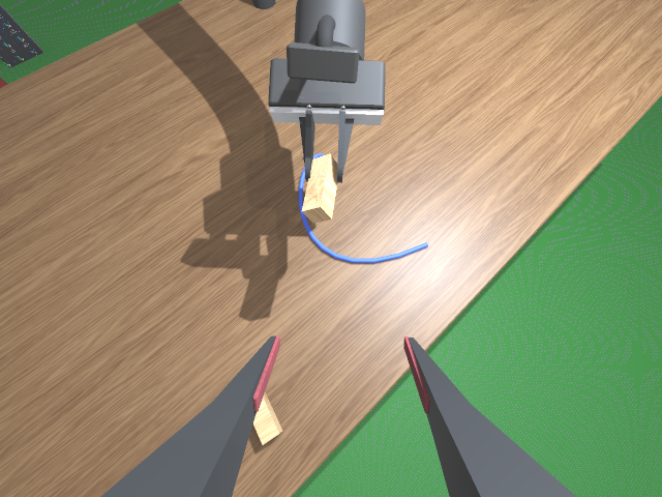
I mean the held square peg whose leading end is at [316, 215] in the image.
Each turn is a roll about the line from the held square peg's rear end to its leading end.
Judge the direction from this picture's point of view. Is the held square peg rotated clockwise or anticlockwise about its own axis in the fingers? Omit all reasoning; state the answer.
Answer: anticlockwise
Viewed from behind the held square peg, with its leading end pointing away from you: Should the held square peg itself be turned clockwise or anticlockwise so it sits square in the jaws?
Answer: anticlockwise
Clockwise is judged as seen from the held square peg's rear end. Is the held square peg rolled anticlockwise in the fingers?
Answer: no
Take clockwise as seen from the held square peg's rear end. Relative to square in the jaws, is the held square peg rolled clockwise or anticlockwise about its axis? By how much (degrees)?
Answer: 29 degrees clockwise
